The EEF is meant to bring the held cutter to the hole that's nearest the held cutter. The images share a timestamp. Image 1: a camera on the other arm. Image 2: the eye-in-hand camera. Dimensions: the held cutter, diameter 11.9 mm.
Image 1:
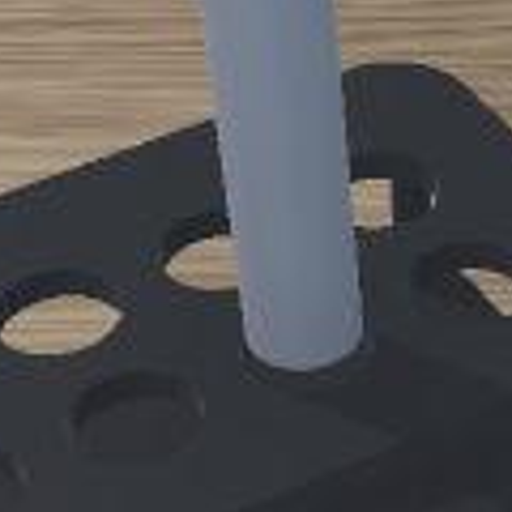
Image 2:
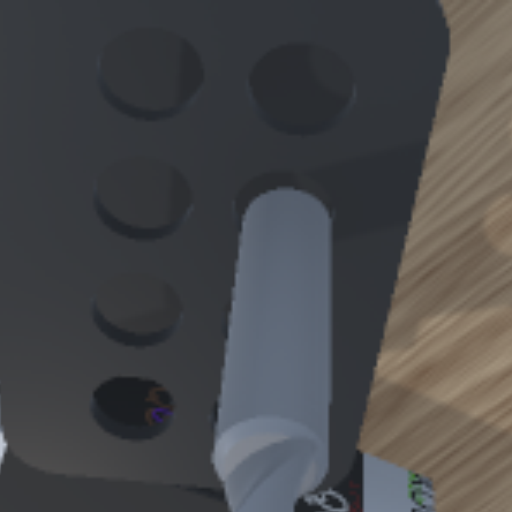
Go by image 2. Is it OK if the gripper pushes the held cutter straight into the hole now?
Yes. It's lined up and straight, so slide it straight in.
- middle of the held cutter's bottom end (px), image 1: (305, 339)
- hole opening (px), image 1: (306, 348)
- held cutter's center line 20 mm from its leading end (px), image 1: (287, 179)
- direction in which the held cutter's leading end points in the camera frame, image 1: [0.03, 0.66, 0.75]
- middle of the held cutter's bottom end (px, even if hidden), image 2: (287, 221)
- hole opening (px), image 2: (283, 213)
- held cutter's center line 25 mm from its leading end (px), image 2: (280, 319)
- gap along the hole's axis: 2 mm
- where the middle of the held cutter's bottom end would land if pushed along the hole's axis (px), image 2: (287, 215)
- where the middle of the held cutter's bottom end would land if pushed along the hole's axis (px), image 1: (306, 352)
